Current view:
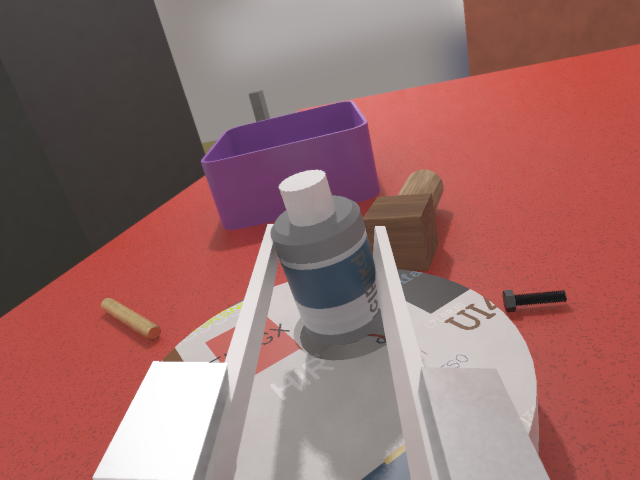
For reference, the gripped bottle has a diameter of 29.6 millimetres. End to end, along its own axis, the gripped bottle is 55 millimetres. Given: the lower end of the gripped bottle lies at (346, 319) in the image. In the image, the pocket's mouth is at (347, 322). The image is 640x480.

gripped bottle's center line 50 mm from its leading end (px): (306, 196)
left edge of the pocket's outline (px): (298, 334)
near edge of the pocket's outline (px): (355, 353)
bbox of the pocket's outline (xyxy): [299, 294, 398, 356]
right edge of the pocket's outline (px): (397, 310)
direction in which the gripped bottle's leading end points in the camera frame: [0.27, 0.84, 0.46]
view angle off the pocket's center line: 55.8 degrees
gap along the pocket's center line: 3 mm
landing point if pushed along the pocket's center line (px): (348, 326)
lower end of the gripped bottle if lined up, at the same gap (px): (346, 315)
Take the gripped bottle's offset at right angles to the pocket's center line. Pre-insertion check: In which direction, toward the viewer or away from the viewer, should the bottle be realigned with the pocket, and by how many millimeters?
Away from the viewer, 3 mm
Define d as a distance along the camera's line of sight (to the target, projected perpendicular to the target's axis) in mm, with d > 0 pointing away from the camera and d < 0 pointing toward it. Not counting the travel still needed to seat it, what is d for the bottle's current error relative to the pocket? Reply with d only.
-3
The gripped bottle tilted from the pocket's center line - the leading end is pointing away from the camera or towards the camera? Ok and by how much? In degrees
away, 4.1 degrees
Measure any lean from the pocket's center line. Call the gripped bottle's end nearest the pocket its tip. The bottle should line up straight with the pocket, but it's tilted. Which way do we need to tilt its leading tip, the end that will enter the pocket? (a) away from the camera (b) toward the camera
b
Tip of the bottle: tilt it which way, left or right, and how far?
3.1° to the left
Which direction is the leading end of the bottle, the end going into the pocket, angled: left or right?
right
